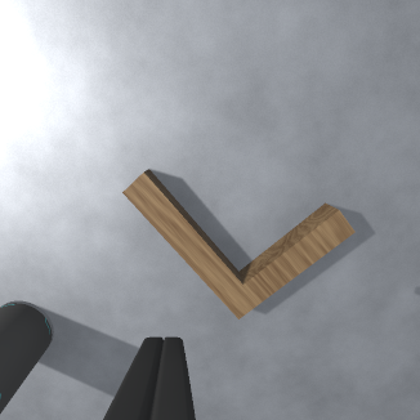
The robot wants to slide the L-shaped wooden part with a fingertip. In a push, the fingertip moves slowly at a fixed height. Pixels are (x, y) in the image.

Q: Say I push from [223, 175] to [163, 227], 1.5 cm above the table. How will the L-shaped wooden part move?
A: It slides, and turns counterclockwise by about 15° (seen from above).
